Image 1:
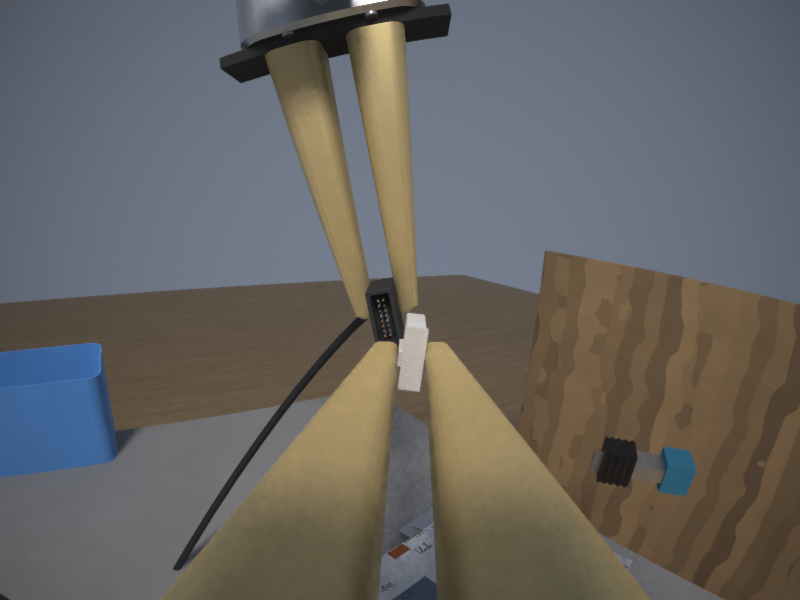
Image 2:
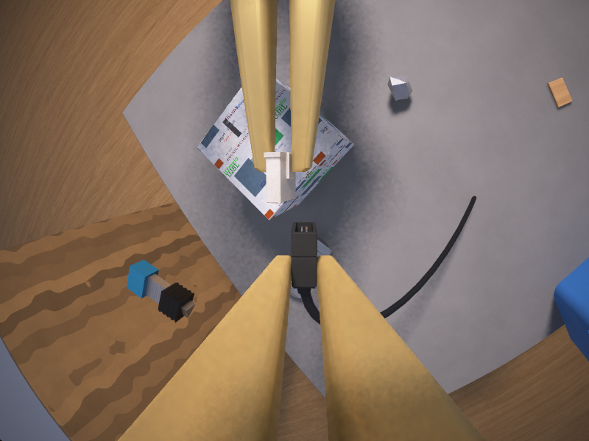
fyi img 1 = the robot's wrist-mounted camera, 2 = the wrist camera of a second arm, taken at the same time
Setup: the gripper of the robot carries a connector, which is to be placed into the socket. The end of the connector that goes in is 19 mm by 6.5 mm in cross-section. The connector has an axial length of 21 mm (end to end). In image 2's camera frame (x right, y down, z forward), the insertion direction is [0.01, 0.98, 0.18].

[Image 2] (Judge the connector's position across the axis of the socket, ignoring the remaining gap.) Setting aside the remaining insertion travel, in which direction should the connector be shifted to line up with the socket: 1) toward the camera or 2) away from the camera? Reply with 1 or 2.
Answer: 1

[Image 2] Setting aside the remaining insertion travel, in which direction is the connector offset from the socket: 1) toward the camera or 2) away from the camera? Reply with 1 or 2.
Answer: 2
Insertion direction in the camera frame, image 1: [0.02, -0.23, 0.97]
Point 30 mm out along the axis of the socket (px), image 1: (377,346)
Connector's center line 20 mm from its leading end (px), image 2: (281,154)
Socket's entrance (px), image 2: (304,226)
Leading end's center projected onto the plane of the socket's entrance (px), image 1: (412,330)

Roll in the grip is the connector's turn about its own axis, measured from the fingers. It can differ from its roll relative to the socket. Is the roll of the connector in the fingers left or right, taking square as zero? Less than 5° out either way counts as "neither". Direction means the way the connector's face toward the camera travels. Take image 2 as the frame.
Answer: Left

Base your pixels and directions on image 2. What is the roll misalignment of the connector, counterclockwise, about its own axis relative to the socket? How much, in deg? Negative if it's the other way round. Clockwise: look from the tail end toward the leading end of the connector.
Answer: -18
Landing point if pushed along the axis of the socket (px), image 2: (282,224)
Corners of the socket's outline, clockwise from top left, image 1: (369,295), (388,292), (398,342), (379,345)
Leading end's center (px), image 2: (281,200)
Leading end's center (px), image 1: (412,339)
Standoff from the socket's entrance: 10.5 mm
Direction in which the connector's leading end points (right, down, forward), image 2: [0.01, 0.98, 0.18]
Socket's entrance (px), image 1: (384,319)
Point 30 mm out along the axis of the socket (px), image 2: (304,155)
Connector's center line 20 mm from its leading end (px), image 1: (412,359)

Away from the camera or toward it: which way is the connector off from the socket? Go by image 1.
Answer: away

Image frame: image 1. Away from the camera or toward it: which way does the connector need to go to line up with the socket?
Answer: toward
